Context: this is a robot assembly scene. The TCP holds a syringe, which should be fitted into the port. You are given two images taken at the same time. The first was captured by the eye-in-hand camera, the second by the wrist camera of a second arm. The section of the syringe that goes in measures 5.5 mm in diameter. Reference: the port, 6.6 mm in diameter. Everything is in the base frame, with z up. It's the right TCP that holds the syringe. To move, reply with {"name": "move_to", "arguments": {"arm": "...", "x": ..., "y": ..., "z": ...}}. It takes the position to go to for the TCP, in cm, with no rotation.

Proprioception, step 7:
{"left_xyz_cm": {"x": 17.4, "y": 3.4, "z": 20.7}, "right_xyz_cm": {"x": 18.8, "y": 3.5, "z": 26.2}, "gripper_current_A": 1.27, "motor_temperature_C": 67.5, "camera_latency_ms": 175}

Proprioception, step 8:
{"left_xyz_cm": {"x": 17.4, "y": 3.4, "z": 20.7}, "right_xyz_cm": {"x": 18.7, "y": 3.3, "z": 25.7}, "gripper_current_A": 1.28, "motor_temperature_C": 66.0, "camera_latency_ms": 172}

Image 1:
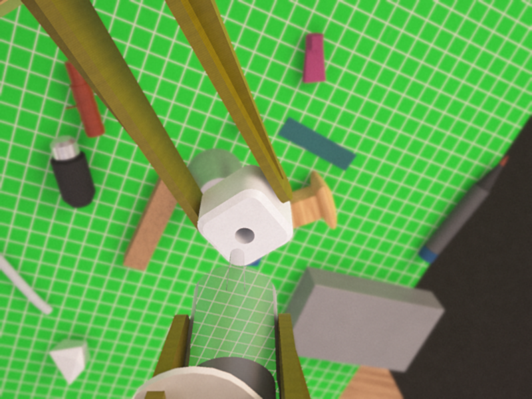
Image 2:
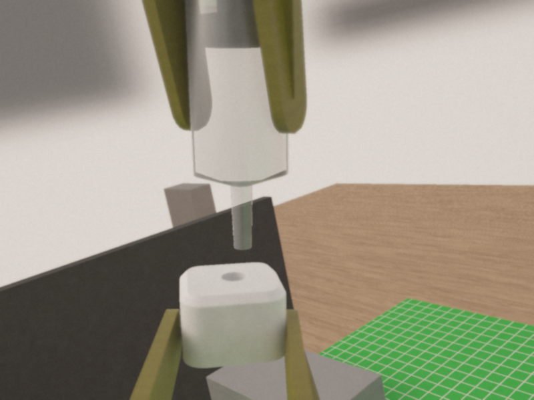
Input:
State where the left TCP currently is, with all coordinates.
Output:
{"x": 17.4, "y": 3.4, "z": 20.7}
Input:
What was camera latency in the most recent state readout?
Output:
172 ms
